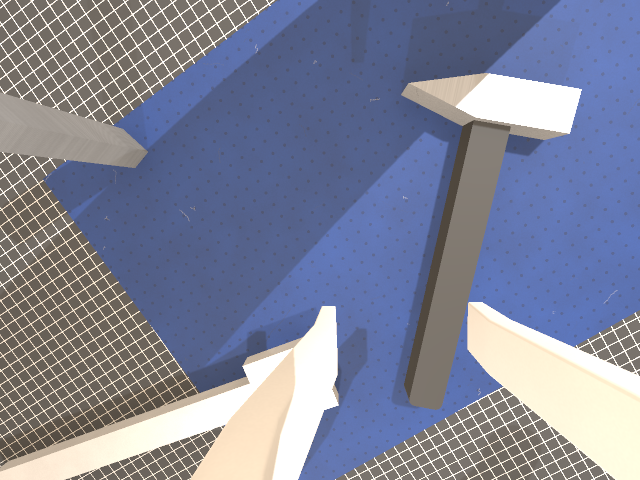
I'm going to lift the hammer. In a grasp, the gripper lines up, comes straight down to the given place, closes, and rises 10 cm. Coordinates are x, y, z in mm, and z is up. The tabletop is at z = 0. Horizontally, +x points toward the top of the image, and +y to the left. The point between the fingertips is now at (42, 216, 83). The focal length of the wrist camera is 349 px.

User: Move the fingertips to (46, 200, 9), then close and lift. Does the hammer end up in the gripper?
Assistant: No.
